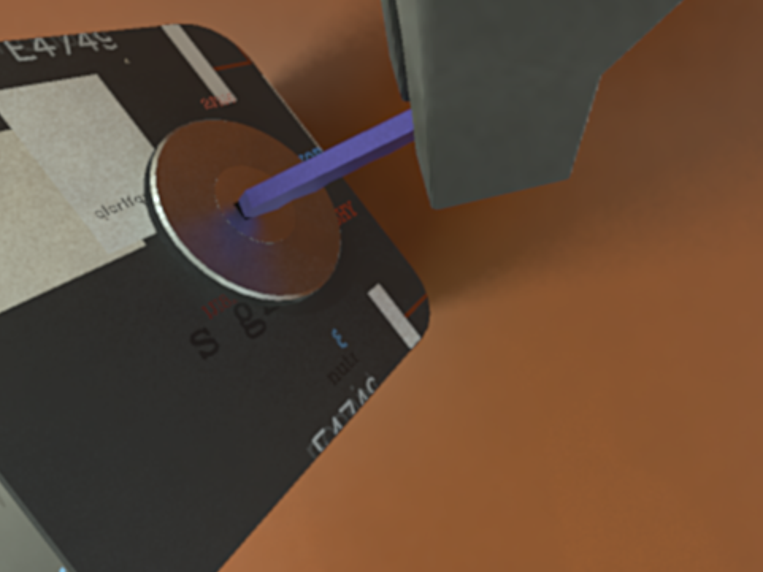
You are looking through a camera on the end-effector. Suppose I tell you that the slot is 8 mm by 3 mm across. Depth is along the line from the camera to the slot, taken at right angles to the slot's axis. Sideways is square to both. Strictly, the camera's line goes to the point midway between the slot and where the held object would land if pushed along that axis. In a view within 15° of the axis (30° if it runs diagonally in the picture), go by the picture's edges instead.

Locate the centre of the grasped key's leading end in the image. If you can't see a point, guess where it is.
(246, 208)
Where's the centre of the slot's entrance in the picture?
(256, 203)
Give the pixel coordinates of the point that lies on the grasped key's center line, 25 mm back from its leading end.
(395, 135)
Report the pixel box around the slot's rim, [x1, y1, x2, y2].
[232, 187, 279, 220]
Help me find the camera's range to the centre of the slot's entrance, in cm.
10.6 cm
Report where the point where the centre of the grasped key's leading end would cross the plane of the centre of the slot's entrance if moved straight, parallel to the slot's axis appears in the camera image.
(243, 211)
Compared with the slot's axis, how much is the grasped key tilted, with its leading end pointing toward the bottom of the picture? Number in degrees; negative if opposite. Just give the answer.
-16
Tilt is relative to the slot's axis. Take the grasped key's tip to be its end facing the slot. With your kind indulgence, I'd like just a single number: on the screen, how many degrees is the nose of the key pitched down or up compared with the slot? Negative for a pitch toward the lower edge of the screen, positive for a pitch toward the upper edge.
+16°
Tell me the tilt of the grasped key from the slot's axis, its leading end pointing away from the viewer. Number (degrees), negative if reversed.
-13
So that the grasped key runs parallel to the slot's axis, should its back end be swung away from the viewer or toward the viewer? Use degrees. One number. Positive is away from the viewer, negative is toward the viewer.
-13
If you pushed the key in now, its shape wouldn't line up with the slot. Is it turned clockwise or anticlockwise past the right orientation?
It's turned clockwise past it.
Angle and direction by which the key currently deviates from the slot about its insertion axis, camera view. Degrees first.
13° clockwise
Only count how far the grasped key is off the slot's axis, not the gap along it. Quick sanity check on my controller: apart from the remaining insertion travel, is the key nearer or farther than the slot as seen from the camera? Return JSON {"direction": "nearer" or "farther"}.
{"direction": "nearer"}
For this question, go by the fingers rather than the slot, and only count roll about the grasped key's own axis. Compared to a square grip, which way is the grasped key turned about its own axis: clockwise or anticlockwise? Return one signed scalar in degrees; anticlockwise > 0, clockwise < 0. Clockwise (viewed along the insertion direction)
24
